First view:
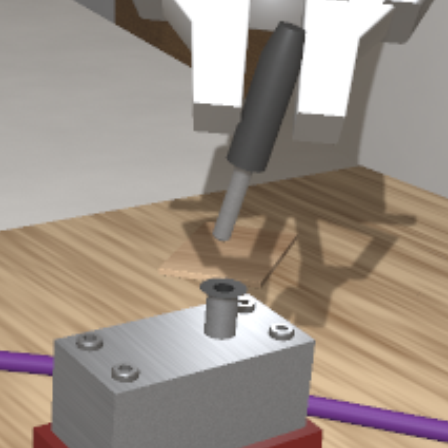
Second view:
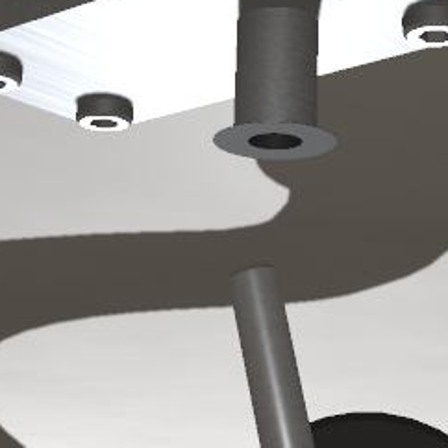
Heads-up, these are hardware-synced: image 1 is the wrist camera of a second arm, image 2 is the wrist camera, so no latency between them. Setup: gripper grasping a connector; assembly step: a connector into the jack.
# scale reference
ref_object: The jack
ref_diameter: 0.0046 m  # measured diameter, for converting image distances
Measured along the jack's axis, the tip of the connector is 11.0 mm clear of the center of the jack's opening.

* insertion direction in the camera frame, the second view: [0.00, -0.90, 0.44]
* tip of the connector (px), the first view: (220, 238)
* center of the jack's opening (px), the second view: (275, 141)
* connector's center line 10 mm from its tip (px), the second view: (276, 394)
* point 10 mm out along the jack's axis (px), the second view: (272, 259)
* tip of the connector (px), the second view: (251, 268)
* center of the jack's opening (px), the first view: (223, 288)
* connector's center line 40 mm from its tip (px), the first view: (278, 67)
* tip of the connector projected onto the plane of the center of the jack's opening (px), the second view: (255, 135)
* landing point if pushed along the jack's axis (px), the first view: (216, 284)

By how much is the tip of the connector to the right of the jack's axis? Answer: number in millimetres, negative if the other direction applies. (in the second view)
-2

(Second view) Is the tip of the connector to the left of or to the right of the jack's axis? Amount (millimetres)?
left, 2 mm

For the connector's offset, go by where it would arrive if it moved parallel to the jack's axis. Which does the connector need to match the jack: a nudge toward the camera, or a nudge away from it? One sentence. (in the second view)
It needs a nudge away from the camera.

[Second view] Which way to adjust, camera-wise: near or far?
Far.

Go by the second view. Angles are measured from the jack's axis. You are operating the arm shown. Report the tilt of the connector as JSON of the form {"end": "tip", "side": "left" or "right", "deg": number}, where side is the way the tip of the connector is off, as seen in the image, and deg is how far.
{"end": "tip", "side": "left", "deg": 13}

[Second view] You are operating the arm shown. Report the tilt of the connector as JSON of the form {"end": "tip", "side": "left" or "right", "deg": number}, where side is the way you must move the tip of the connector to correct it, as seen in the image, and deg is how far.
{"end": "tip", "side": "right", "deg": 13}
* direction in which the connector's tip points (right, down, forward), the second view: [-0.22, -0.87, 0.44]
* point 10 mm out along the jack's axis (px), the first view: (227, 246)

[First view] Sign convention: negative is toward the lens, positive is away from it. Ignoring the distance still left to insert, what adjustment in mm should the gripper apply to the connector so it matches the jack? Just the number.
-1

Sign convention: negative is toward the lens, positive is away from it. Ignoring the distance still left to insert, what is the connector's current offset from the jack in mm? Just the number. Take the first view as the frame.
1
